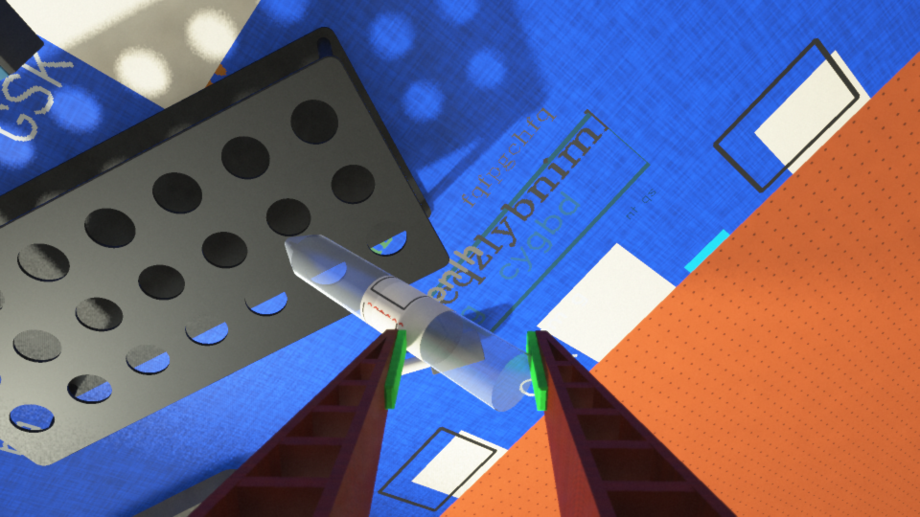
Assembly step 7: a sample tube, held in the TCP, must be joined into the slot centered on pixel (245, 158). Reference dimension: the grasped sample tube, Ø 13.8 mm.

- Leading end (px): [289, 242]
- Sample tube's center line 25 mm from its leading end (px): [337, 272]
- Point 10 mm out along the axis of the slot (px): [244, 170]
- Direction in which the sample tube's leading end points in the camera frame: [-0.70, -0.35, 0.62]
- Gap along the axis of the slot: 36.9 mm
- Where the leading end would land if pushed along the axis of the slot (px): [289, 189]
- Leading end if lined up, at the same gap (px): [238, 208]

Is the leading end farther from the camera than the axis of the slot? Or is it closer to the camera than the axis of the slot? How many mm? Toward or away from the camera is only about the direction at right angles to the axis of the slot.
9.9 mm farther

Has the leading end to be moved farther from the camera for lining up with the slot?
No

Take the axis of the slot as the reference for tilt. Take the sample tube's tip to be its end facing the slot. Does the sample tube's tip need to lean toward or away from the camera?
It needs to lean toward the camera.

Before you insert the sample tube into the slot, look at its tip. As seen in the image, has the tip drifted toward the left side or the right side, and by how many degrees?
The left side, 30 degrees

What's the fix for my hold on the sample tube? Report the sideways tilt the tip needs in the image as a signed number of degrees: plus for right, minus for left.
30°
